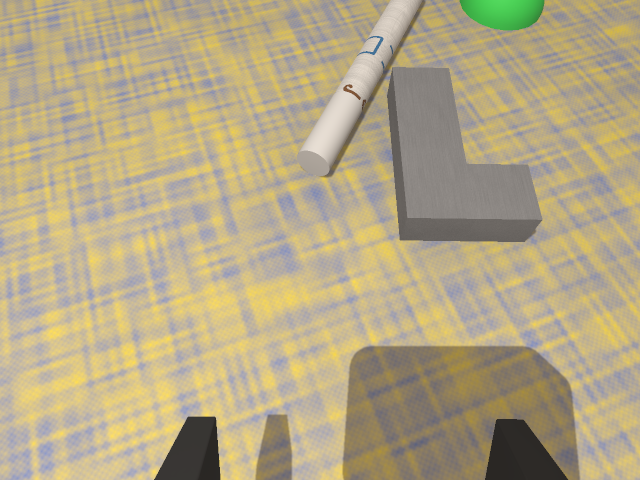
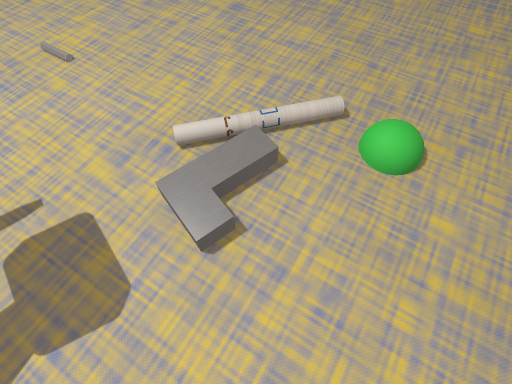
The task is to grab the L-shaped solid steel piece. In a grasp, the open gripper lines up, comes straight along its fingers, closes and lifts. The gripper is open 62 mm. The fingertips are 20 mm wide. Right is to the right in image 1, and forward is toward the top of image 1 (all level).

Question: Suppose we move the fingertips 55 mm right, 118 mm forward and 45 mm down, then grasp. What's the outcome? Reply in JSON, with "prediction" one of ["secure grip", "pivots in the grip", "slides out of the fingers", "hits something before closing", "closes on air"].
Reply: {"prediction": "secure grip"}

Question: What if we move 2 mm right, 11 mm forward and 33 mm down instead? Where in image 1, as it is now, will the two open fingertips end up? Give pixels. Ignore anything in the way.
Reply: [248, 421] and [454, 423]

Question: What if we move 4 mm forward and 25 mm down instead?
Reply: [236, 446] and [458, 448]
